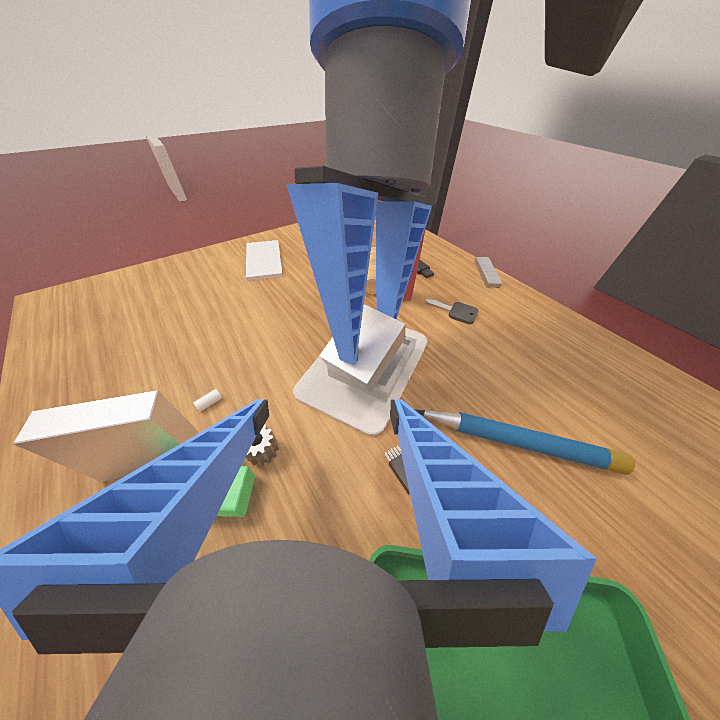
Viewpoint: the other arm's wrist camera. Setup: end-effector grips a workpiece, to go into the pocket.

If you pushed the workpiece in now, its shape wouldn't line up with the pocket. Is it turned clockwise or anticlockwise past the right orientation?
It's turned clockwise past it.
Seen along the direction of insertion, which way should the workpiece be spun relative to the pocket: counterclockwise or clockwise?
It should be spun counterclockwise.
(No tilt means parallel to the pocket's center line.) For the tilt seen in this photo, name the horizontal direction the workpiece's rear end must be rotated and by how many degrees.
Right, 8.9°
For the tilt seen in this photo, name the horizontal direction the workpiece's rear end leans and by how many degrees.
Left, 8.9°
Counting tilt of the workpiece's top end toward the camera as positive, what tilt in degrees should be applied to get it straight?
-19.7°
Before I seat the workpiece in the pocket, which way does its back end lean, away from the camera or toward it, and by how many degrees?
Toward the camera, by 19.7 degrees.
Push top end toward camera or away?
away
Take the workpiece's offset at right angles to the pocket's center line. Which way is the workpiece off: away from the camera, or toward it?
toward
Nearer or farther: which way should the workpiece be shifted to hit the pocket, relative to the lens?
Farther
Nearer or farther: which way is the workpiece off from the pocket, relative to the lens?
Nearer
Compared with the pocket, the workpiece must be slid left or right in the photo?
Right
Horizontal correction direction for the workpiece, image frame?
right
